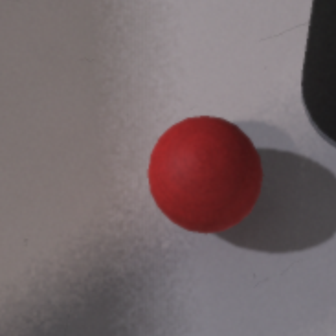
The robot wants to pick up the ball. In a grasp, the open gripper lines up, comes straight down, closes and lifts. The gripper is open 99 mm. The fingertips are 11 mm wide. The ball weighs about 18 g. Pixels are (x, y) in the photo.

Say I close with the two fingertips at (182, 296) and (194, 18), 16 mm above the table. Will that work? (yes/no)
yes
